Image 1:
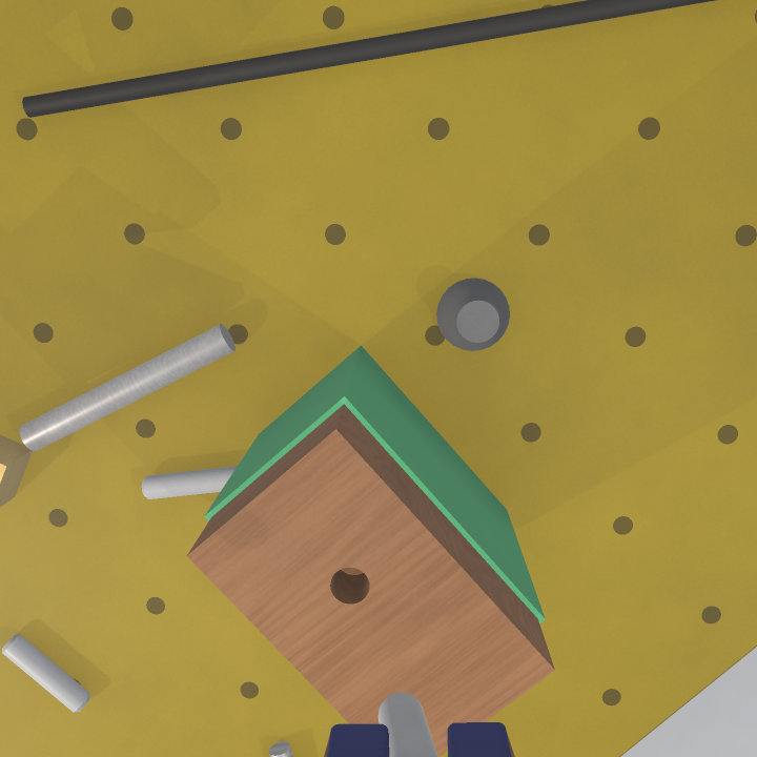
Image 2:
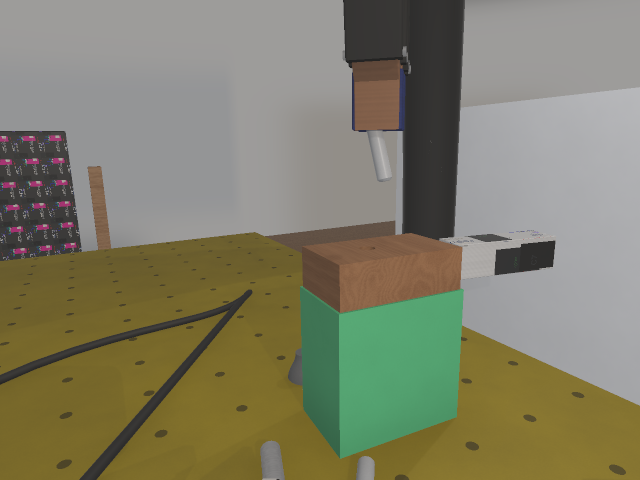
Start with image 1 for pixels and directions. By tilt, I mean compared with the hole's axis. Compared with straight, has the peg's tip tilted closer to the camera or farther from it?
Farther from the camera.

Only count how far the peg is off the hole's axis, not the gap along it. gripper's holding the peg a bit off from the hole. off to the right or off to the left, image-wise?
to the right

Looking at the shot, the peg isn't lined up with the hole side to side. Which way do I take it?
Left

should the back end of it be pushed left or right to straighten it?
left

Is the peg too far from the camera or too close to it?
Too far from the camera, by 7 mm.

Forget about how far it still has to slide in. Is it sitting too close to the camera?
No
